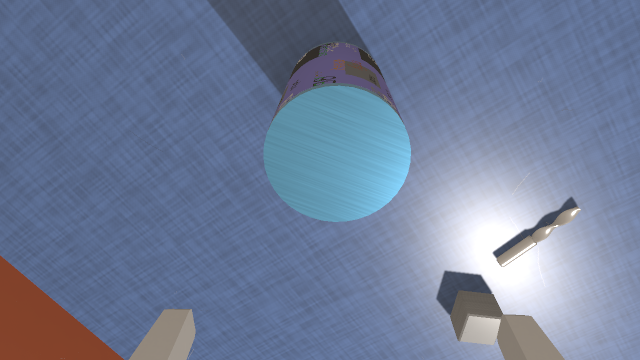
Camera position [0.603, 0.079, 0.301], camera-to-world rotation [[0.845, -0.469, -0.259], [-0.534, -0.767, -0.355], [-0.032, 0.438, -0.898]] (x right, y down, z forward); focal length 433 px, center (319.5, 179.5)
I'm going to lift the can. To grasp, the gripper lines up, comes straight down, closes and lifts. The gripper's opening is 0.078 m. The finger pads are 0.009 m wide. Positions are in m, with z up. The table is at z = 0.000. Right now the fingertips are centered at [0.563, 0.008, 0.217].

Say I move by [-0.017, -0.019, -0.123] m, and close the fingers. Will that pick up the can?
No.

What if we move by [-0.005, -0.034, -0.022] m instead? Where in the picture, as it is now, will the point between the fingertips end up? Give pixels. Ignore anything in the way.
[382, 347]

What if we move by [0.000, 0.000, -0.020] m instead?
[343, 273]

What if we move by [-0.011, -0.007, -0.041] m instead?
[324, 262]

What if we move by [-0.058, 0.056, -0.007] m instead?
[41, 249]
